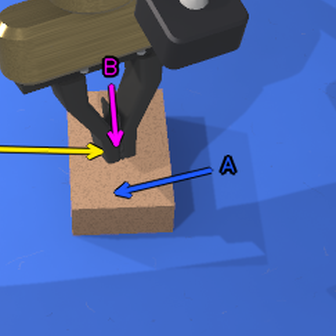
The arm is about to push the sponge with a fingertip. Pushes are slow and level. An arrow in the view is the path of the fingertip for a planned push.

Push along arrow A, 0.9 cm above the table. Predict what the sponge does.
It slides, and turns clockwise by about 35° (seen from above).
